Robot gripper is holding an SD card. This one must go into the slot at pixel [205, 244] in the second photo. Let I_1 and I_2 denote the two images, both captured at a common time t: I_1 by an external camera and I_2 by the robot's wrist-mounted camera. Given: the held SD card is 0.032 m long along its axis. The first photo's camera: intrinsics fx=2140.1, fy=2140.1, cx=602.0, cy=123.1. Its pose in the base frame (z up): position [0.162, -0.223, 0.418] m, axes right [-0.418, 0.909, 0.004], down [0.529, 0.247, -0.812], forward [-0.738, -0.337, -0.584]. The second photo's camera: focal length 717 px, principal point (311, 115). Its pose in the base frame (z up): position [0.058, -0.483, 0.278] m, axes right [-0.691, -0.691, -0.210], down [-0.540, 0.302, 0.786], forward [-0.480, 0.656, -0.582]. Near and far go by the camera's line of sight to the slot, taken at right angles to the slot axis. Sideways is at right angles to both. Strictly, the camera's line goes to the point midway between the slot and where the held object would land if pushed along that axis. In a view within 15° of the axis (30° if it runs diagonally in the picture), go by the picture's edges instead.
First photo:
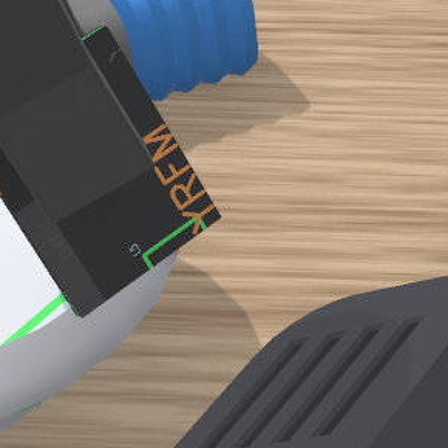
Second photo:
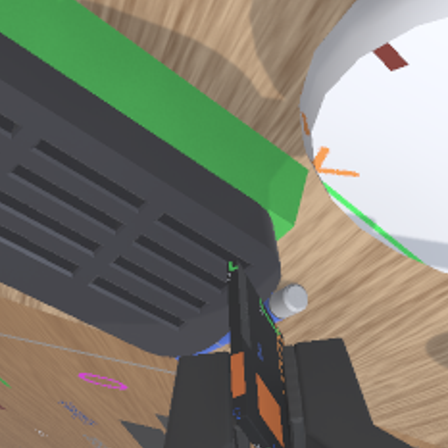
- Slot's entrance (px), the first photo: (252, 394)
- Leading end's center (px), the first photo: (150, 266)
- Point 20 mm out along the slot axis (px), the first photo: (177, 278)
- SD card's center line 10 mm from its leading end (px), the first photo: (114, 207)
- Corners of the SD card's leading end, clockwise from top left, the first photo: (76, 316), (216, 216), (222, 217), (82, 319)
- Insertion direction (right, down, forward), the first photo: [0.45, 0.83, 0.34]
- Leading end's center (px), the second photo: (256, 300)
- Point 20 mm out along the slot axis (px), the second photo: (209, 315)
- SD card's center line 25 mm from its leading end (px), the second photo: (266, 417)
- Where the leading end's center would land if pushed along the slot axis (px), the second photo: (246, 229)
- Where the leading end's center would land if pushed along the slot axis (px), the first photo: (226, 383)

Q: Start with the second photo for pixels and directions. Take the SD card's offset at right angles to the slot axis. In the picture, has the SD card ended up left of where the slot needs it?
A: No

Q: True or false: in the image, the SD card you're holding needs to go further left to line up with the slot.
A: True

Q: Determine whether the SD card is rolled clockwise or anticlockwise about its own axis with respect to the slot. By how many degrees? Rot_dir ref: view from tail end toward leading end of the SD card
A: Clockwise, 24.8°

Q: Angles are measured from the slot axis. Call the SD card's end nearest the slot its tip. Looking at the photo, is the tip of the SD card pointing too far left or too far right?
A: It's pointing too far right.

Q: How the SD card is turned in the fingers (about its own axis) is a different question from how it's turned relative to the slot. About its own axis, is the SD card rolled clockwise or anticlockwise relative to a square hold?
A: Anticlockwise

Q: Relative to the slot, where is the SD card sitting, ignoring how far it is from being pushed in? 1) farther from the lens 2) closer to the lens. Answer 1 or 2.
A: 2

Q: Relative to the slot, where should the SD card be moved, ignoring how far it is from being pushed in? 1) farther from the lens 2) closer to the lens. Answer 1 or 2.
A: 1

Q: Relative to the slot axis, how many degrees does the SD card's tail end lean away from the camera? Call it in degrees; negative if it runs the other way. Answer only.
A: +1.4

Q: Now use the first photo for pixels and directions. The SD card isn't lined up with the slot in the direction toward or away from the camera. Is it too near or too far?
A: Too far

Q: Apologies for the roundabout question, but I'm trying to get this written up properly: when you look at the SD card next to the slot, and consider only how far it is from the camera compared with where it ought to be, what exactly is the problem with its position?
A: It's too far from the camera

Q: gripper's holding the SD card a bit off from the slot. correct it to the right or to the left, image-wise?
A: to the right

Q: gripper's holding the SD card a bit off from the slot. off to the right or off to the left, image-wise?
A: to the left
